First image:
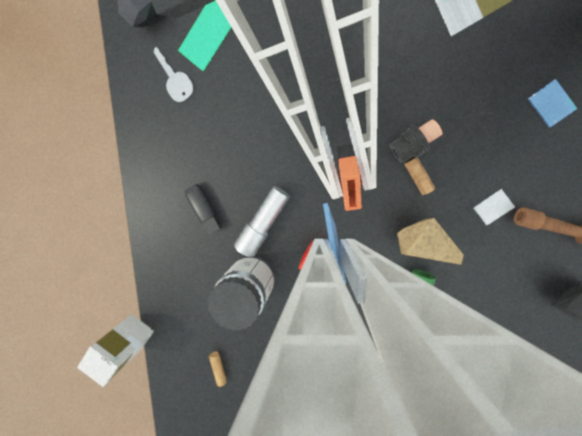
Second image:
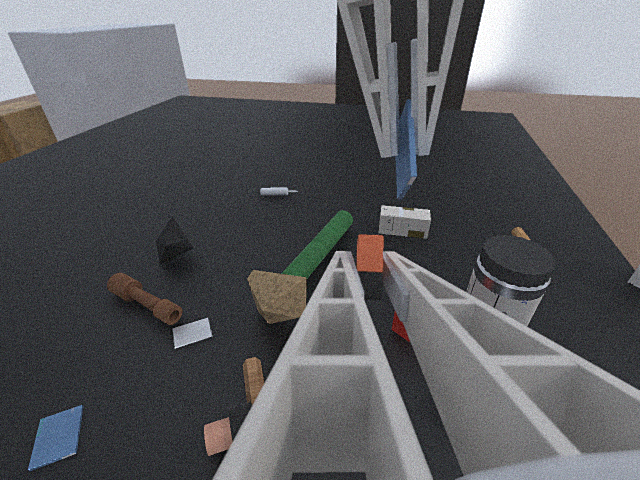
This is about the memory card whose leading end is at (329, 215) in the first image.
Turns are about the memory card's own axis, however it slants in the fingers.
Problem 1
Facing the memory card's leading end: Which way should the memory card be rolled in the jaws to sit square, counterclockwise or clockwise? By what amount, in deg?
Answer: 17° counterclockwise
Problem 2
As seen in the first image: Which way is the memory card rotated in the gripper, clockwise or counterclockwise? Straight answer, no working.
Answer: counterclockwise
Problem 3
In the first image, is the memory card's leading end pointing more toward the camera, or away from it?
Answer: away
